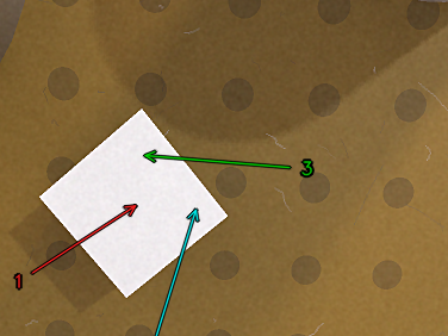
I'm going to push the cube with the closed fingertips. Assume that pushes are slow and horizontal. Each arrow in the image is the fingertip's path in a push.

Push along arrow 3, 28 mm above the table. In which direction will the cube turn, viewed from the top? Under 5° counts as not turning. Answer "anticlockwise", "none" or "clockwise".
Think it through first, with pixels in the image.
The push goes from (289, 167) to (145, 155).
In the image, it goes mostly left.
The center of mass is at (139, 202). Projected to the push's height, it's at (135, 205).
The push's line passes above the center of mass.
Pushing left, above the center of mass, turns it counterclockwise.
Answer: anticlockwise
